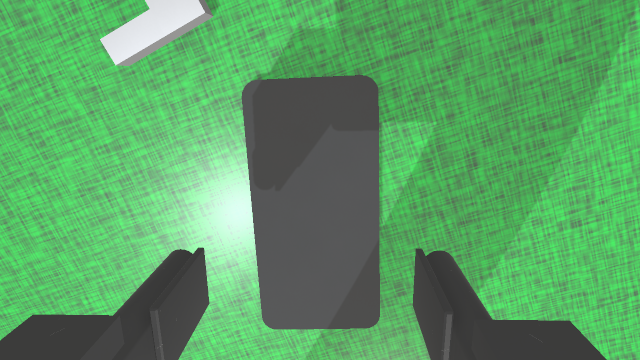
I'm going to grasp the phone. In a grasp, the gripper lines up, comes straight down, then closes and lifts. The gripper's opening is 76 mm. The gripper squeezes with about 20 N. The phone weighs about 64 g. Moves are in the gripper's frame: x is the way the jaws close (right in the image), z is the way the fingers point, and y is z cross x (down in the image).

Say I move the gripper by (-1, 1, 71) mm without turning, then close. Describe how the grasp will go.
It's held firmly, and lifts cleanly.

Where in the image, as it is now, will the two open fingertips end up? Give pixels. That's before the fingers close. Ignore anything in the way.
(246, 213) and (386, 213)
